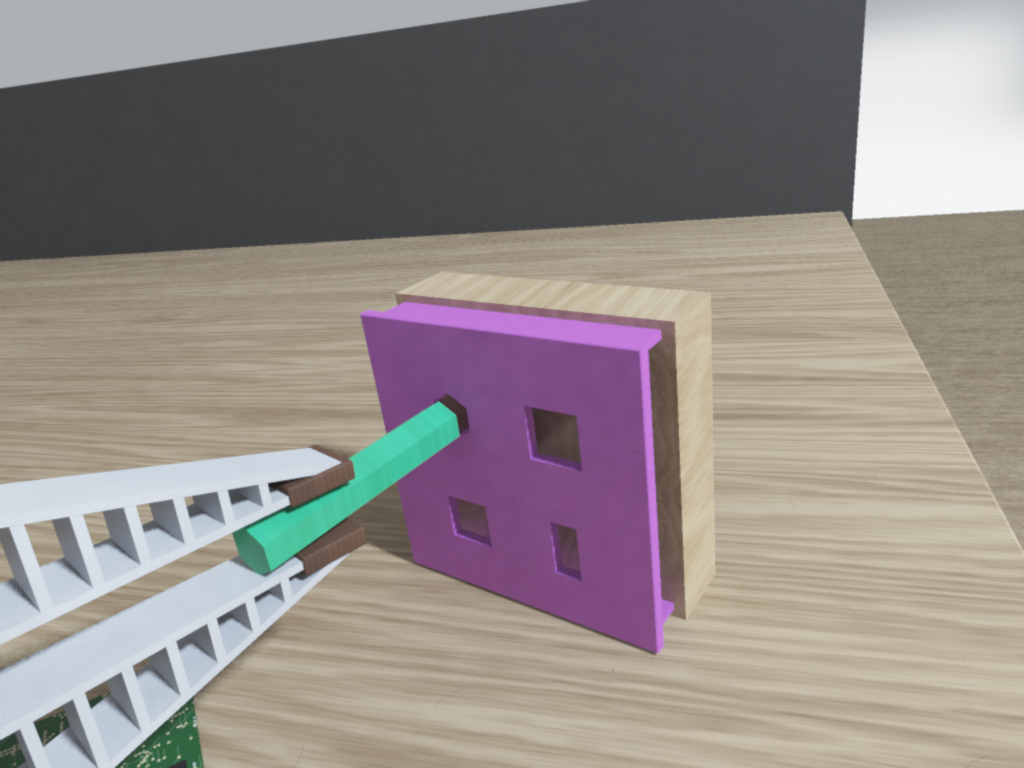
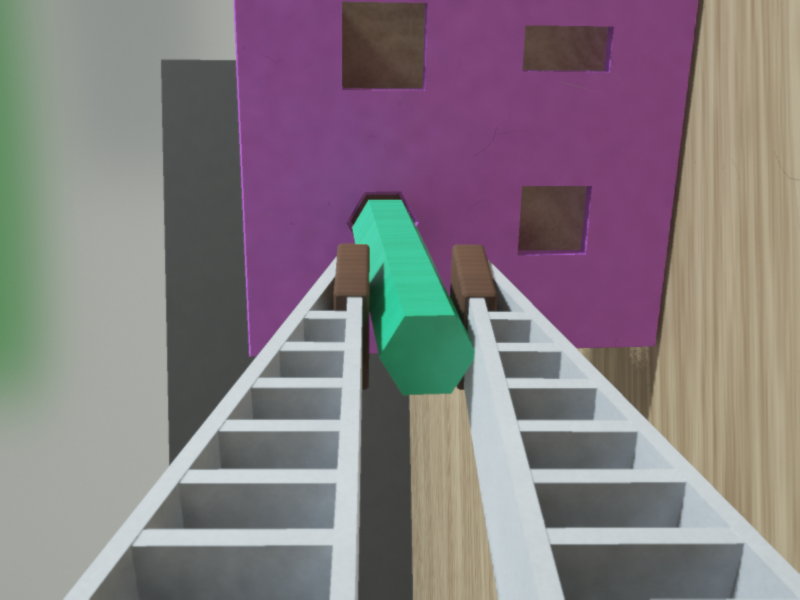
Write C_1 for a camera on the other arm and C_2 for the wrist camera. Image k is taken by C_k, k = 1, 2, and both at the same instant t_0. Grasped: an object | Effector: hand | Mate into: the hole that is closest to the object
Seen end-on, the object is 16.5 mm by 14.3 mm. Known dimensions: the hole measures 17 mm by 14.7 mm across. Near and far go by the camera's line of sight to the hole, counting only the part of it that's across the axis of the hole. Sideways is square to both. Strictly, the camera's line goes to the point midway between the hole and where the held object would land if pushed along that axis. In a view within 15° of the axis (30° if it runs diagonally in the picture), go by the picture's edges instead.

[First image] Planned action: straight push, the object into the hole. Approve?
Yes. It's lined up and straight, so guide it straight in.
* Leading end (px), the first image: [442, 422]
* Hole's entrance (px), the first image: [450, 416]
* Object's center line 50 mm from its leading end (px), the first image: [339, 492]
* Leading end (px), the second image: [384, 227]
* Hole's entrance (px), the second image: [382, 222]
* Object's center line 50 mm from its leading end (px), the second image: [406, 291]
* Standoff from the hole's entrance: 4.7 mm
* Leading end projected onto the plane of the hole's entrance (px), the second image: [383, 222]
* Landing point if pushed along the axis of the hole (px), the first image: [450, 416]
